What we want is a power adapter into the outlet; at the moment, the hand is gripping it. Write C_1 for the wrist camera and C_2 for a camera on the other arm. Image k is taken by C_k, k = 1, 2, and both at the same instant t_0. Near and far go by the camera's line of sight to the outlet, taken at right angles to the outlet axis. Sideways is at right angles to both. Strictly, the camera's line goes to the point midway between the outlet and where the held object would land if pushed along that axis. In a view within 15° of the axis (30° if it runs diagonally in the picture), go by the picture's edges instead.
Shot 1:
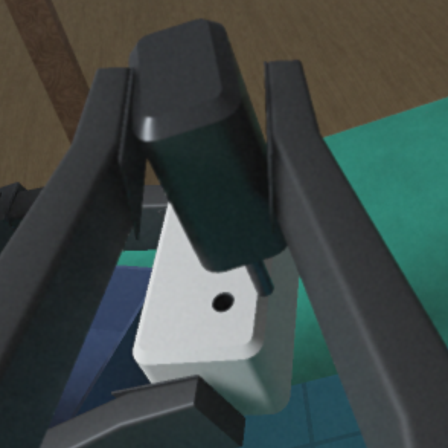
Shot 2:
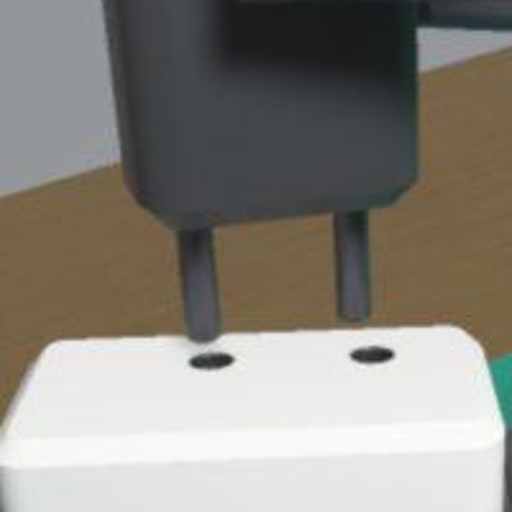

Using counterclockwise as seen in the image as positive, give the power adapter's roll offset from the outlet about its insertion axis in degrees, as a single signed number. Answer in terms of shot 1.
15.7
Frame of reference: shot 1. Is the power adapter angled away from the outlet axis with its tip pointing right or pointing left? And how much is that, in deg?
0.0°
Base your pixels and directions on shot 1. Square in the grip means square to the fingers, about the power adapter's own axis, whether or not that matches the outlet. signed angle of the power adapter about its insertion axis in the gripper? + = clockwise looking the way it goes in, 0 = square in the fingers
-7.9°
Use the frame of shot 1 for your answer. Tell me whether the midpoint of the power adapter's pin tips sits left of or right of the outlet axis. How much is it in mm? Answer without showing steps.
right, 8 mm
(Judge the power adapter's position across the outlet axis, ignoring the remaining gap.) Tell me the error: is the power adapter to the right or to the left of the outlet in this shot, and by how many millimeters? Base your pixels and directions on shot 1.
To the right, 8 millimeters
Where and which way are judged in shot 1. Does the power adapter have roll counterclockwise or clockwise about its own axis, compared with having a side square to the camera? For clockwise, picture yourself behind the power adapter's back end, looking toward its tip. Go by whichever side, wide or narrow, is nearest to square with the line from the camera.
clockwise
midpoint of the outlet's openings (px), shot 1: (228, 268)
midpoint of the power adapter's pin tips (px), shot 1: (259, 258)
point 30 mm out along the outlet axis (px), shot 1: (190, 187)
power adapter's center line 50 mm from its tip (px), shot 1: (195, 109)
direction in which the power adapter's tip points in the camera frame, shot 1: [0.23, 0.73, 0.64]
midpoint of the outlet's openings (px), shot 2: (292, 358)
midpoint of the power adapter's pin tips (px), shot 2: (280, 328)
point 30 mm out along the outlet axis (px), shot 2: (275, 100)
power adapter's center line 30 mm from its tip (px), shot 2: (263, 78)
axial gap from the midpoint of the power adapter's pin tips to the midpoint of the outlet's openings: 1 mm
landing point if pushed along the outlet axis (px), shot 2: (281, 333)
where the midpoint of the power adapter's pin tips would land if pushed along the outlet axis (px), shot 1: (259, 260)
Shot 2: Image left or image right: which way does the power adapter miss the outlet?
Image left
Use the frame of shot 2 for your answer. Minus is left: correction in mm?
1 mm
